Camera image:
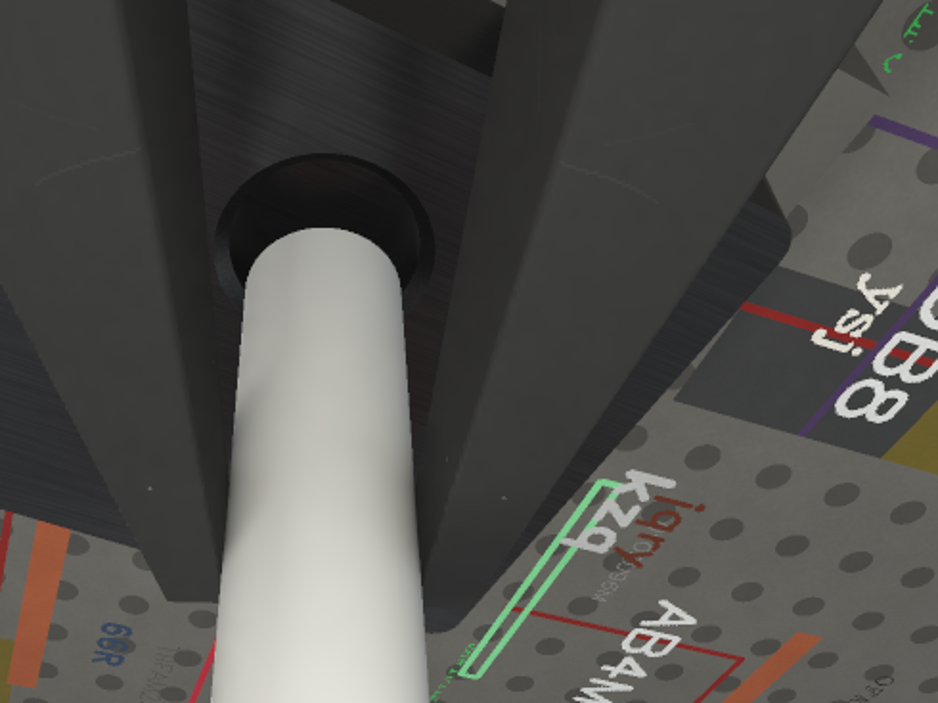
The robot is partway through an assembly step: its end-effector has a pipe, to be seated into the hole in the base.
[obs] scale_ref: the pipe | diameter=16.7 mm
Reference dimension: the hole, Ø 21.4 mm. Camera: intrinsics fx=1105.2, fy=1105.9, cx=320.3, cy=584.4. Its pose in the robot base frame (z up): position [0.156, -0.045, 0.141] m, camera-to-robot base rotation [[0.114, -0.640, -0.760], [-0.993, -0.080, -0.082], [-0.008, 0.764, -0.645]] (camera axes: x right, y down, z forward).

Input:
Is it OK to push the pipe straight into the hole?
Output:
Yes. It's lined up and straight, so slide it straight in.

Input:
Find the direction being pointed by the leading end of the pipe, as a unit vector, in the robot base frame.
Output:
[0.00, 0.00, -1.00]

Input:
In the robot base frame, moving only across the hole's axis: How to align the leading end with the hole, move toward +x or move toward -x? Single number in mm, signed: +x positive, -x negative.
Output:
0.1

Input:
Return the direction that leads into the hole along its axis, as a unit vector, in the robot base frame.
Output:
[0.00, 0.00, -1.00]

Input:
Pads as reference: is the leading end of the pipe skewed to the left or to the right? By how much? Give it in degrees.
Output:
Left, 0.1°
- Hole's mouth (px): (324, 257)
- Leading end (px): (323, 297)
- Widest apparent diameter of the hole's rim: 192 px
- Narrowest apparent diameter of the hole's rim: 167 px
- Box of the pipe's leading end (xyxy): [245, 227, 400, 359]
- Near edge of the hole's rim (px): (325, 167)
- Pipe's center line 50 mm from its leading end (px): (320, 680)
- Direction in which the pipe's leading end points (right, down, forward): [0.01, -0.76, 0.64]
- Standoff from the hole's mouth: 7.2 mm
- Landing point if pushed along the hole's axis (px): (323, 258)
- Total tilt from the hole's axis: 0.1°
